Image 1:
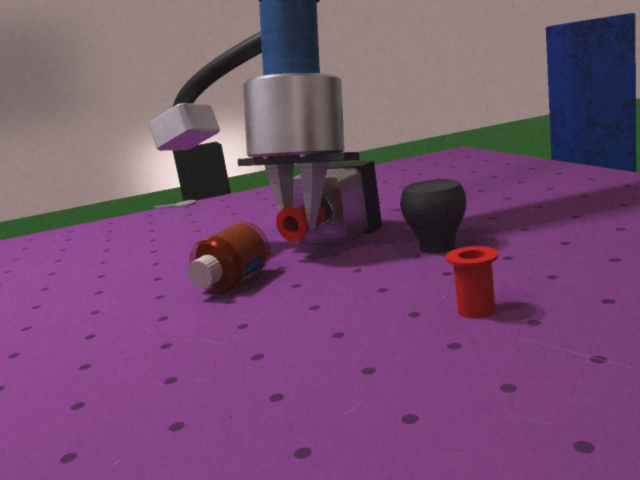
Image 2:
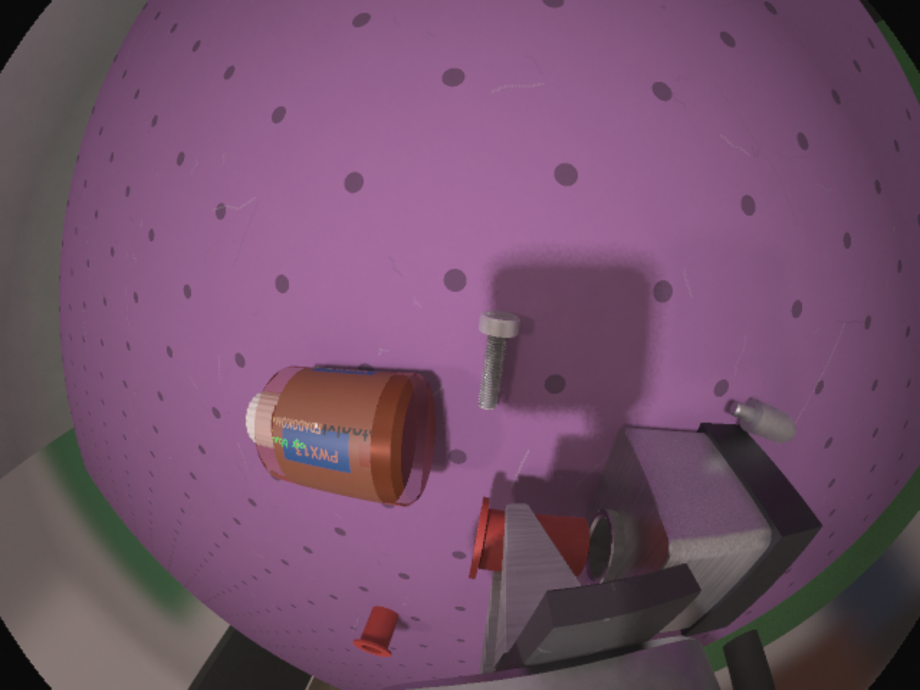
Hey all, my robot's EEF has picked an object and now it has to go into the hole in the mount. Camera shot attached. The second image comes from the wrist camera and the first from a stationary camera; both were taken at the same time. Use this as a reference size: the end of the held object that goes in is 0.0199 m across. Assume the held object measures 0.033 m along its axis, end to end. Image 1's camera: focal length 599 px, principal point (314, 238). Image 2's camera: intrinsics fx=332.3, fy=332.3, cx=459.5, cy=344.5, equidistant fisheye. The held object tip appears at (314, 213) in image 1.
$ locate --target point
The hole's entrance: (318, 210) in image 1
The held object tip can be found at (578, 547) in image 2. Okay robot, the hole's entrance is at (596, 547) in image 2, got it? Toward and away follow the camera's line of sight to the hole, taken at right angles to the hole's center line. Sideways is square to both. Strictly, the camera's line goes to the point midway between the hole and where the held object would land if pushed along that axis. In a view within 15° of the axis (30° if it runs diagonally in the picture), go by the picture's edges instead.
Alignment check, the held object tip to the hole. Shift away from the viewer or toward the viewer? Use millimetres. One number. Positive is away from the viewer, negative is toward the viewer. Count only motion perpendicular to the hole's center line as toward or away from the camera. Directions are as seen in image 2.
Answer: 0.0
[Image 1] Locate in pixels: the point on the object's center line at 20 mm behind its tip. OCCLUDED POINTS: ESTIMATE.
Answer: (300, 220)
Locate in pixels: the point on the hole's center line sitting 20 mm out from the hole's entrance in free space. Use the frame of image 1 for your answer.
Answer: (304, 218)
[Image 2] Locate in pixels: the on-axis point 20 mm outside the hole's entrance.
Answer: (536, 544)
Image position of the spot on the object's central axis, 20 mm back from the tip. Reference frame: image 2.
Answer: (516, 542)
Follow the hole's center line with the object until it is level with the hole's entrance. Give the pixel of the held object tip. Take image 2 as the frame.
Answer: (596, 547)
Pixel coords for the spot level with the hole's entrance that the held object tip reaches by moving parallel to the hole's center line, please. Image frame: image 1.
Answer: (318, 210)
